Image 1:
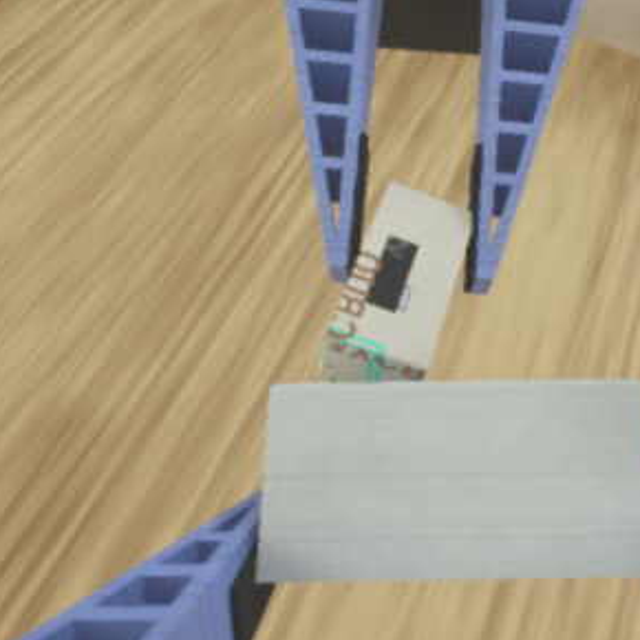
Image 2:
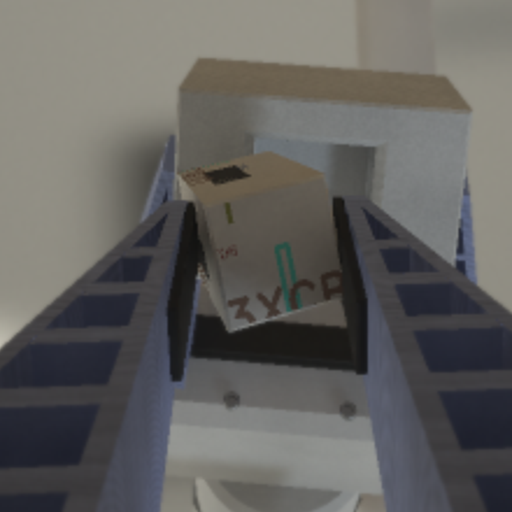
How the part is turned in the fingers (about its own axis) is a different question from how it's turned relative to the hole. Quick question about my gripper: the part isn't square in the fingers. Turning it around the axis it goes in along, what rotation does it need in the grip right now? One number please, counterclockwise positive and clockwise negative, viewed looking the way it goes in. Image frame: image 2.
-10°
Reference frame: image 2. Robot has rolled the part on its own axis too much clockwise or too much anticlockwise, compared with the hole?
anticlockwise
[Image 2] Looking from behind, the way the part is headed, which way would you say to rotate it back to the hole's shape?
Clockwise.
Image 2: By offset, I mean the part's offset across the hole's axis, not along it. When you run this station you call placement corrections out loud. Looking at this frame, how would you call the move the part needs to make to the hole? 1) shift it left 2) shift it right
2
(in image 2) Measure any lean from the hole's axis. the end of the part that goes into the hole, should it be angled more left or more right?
right
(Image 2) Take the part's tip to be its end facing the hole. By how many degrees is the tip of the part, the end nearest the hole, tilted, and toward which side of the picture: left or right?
14° to the left
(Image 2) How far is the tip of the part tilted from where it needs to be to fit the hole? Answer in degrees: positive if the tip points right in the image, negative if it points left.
-14°
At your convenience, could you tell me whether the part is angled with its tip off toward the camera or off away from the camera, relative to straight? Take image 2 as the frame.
Away
